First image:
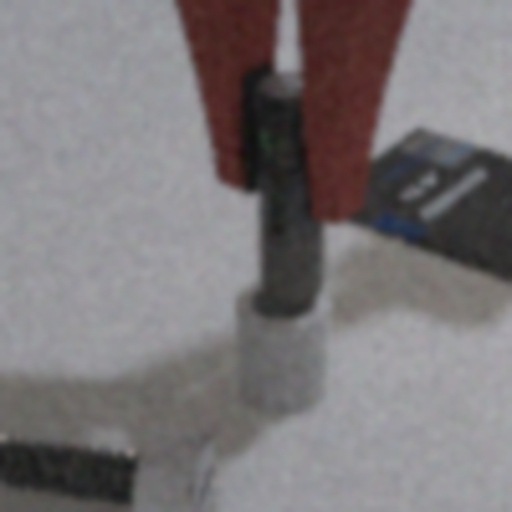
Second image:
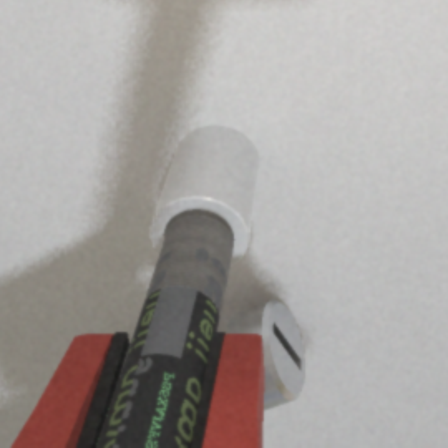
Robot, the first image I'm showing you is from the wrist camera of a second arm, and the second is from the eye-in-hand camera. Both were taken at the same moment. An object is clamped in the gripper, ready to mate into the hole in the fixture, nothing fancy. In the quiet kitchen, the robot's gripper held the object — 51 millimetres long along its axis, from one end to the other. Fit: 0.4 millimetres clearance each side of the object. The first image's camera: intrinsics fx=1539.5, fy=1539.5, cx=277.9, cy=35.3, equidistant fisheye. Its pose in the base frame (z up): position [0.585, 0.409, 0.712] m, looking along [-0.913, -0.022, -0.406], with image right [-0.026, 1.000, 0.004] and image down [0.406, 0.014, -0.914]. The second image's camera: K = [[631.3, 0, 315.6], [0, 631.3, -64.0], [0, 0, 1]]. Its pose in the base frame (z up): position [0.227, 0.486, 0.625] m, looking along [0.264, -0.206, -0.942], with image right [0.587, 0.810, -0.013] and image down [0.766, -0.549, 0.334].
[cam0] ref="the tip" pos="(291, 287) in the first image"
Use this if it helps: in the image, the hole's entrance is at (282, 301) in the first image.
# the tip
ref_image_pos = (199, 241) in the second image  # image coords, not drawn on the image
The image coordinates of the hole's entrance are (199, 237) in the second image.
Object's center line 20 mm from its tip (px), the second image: (177, 329)
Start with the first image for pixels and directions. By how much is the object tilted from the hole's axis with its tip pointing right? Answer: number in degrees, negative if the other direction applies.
0.6
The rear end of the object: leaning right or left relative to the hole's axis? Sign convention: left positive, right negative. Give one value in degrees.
0.6
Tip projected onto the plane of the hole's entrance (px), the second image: (202, 229)
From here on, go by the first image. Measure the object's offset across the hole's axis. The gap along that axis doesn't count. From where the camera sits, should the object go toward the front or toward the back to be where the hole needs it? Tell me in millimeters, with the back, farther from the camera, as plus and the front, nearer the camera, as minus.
-1.2 mm
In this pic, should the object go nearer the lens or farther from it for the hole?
Nearer
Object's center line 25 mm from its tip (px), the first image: (291, 189)
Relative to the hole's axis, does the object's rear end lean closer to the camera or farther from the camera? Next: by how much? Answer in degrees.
0.8 deg farther
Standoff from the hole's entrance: 3.1 mm
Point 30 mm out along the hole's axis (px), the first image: (283, 185)
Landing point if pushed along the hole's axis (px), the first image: (291, 298)
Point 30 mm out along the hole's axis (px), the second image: (165, 376)
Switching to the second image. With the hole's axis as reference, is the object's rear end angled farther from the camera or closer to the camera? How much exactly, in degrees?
0.0 deg
